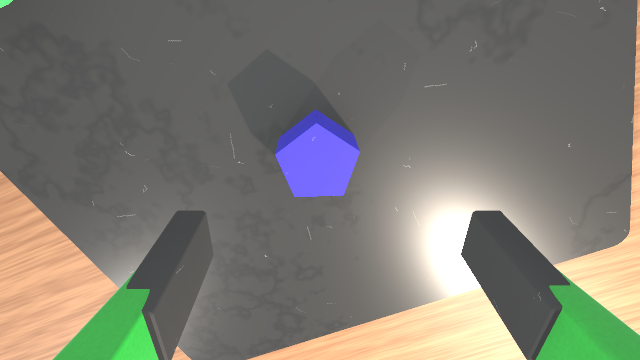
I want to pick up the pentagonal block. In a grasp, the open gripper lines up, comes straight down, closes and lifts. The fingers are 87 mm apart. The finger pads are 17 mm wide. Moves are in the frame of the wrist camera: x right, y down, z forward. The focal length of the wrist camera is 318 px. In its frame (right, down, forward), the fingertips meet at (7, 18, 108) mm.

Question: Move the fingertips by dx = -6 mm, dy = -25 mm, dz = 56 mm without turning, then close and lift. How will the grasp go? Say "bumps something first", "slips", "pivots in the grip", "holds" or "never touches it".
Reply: holds

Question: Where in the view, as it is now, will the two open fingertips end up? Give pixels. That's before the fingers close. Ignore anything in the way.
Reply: (235, 166) and (403, 167)

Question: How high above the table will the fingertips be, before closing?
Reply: 8 mm
